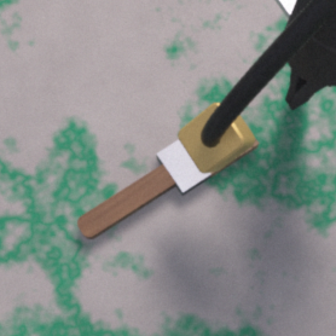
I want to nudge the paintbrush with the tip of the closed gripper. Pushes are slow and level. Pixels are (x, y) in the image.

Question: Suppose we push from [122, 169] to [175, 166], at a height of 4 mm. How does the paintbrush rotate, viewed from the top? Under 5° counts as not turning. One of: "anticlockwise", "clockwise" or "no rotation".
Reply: no rotation
